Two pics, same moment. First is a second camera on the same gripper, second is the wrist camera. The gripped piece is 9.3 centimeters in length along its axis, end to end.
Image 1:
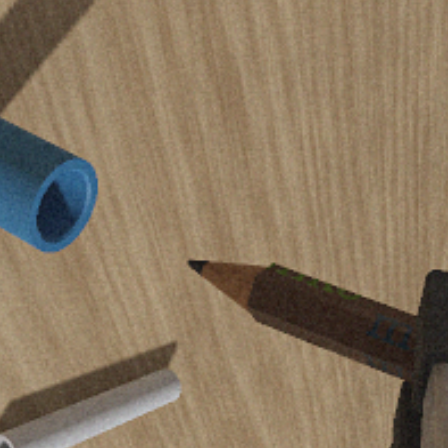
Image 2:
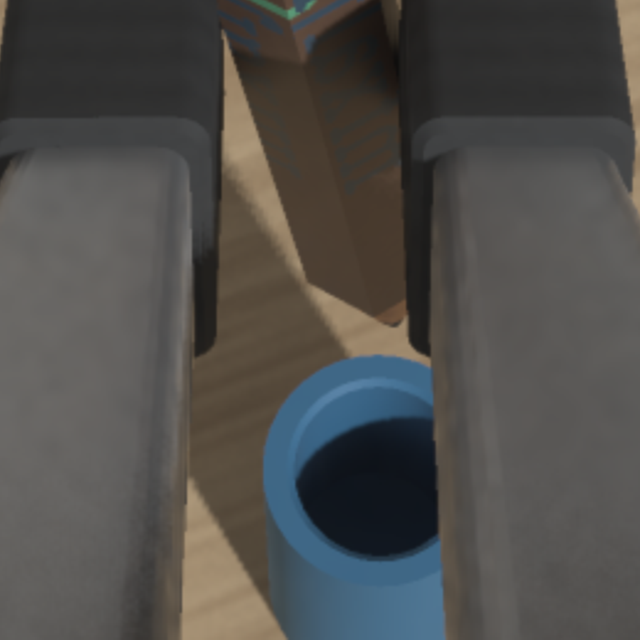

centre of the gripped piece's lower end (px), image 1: (188, 262)
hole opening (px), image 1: (64, 206)
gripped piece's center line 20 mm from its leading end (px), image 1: (296, 304)
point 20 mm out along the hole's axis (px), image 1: (156, 254)
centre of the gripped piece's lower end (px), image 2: (394, 321)
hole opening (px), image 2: (379, 468)
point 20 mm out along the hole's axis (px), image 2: (385, 381)
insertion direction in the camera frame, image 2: [0.00, 0.51, 0.86]
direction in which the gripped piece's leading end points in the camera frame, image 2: [0.11, 0.51, 0.85]
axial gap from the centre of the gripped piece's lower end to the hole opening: 24.6 mm
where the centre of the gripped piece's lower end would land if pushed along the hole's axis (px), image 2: (385, 433)
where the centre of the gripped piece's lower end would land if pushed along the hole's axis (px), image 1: (74, 202)

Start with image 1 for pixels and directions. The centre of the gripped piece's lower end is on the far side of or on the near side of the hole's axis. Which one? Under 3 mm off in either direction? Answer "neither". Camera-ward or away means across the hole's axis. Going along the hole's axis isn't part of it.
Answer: neither

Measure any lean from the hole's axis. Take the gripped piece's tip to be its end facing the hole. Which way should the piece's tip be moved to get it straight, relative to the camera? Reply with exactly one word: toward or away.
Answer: toward

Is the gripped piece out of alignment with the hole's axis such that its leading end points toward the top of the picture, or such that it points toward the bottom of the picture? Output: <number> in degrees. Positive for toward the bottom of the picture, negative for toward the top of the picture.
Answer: 5
